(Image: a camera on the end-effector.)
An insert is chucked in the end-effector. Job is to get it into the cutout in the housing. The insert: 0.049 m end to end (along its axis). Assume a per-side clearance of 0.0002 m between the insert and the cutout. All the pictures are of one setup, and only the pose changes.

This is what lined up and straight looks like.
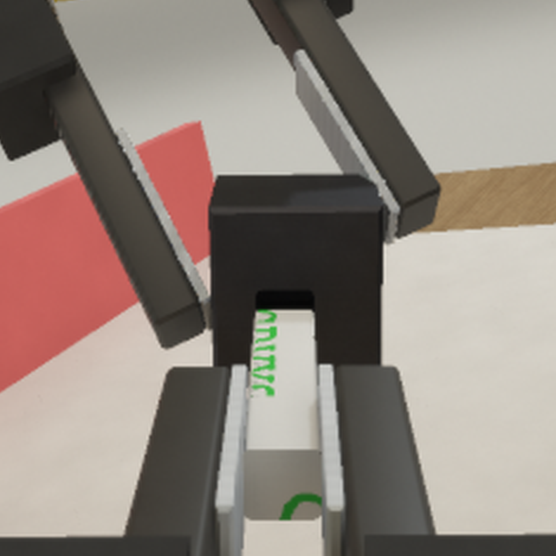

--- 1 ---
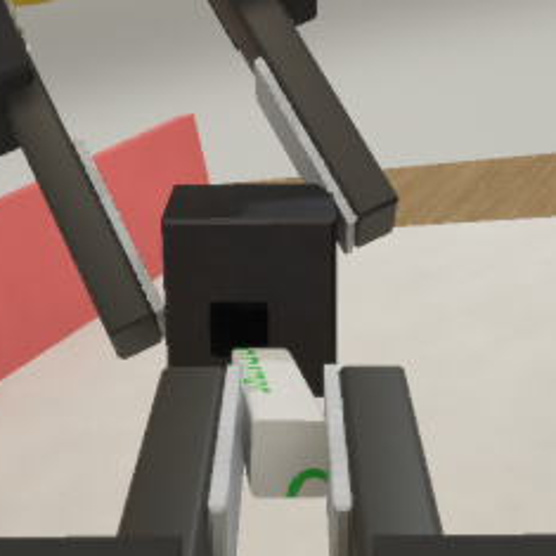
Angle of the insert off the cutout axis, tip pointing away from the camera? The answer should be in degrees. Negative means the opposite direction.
13
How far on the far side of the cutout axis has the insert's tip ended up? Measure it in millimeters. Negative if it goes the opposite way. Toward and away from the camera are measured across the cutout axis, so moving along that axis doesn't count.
4.5
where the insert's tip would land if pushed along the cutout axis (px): (261, 356)
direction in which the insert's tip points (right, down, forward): [-0.08, -0.05, 1.00]

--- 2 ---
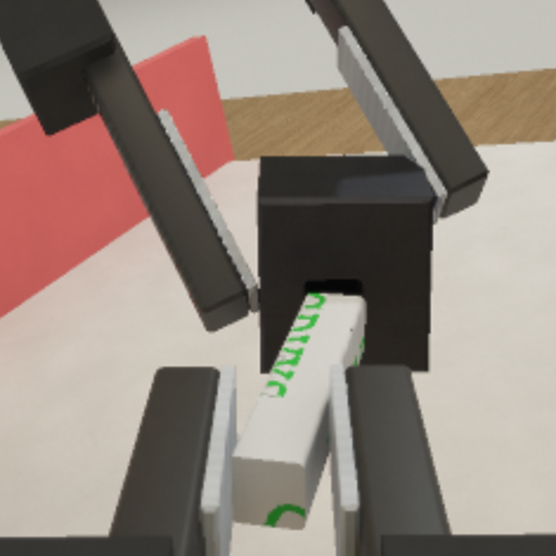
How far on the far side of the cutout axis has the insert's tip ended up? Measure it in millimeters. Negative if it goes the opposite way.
-1.8
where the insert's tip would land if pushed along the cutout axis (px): (333, 296)
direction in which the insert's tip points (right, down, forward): [0.22, -0.33, 0.92]

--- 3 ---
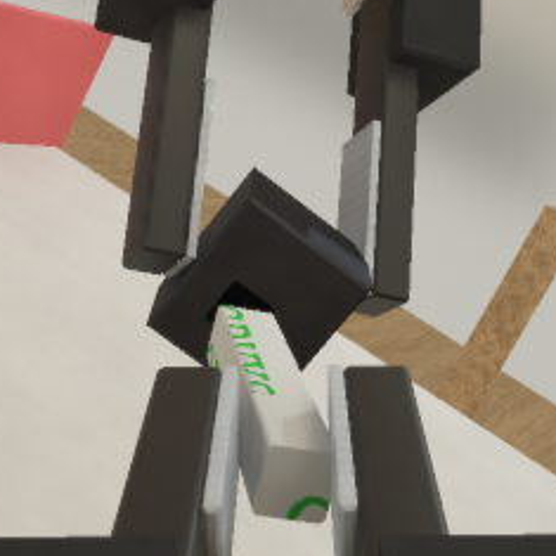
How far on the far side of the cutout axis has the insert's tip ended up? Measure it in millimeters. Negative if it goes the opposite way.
-7.0
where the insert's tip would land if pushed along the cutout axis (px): (247, 278)
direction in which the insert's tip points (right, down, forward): [-0.16, -0.25, 0.95]

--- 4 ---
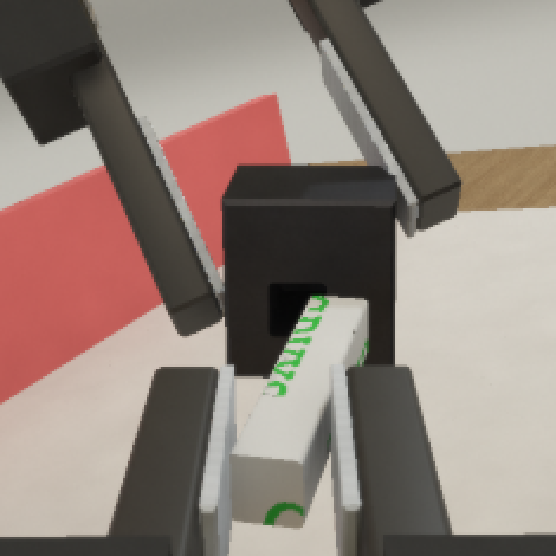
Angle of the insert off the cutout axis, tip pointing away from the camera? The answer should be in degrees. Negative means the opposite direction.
-4
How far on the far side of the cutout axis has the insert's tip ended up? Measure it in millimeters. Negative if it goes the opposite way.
-2.4
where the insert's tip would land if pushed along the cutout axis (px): (341, 303)
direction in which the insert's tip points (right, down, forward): [0.24, -0.31, 0.92]

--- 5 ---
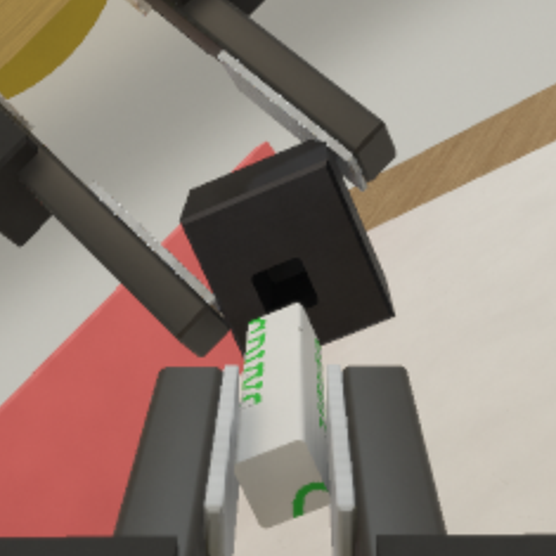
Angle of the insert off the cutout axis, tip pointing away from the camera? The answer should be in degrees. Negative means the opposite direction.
0
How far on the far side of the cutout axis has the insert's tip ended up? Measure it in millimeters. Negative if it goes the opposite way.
-0.1
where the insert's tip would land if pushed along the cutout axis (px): (285, 289)
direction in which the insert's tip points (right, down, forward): [0.02, -0.24, 0.97]

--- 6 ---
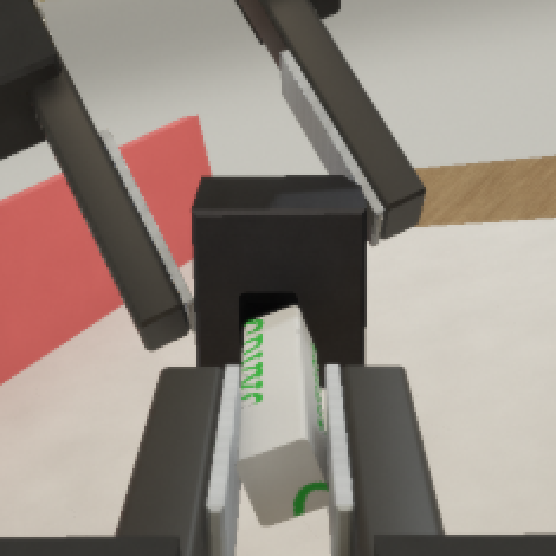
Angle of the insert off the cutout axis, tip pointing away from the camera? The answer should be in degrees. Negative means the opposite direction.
1
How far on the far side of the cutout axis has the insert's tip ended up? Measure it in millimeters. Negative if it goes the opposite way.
0.1
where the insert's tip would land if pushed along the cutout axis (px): (280, 321)
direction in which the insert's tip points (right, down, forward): [0.00, -0.23, 0.97]

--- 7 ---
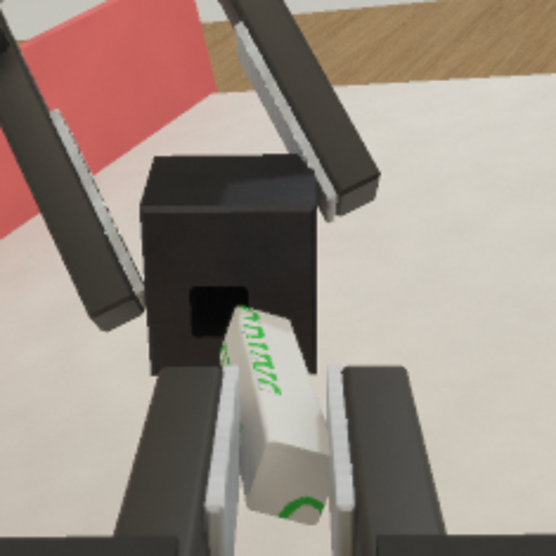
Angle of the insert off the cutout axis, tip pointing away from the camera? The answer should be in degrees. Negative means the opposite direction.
10
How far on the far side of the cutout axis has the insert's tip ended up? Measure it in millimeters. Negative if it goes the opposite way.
-0.8
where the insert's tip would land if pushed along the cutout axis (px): (256, 310)
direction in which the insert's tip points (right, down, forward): [-0.10, -0.24, 0.97]
